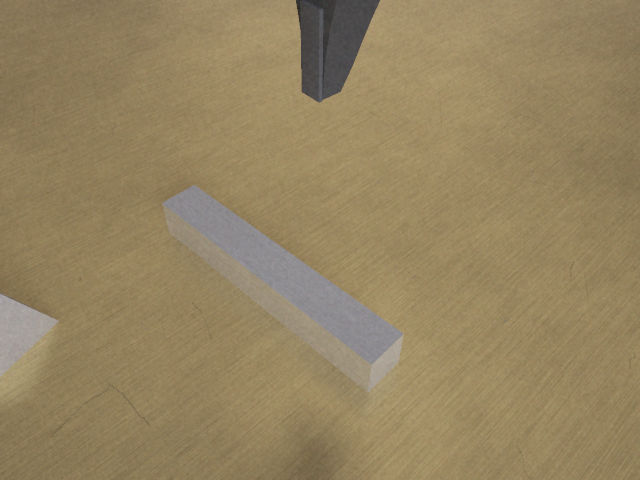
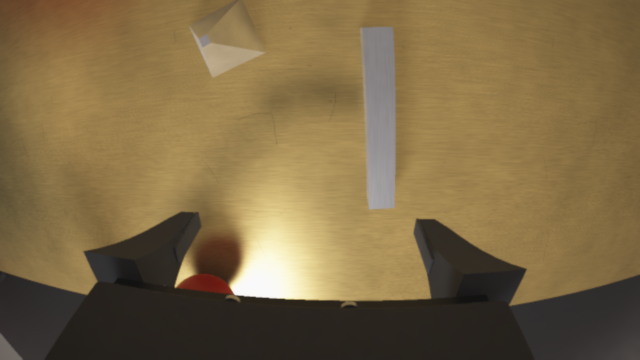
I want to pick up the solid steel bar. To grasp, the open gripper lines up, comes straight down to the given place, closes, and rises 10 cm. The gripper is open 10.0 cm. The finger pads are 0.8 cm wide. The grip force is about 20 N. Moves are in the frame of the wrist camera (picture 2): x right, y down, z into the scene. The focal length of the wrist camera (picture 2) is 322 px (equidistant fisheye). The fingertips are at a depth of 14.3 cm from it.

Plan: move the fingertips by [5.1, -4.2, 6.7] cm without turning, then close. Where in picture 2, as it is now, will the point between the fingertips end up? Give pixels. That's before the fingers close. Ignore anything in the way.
[386, 146]

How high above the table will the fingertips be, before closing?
2.5 cm

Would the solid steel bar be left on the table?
Yes
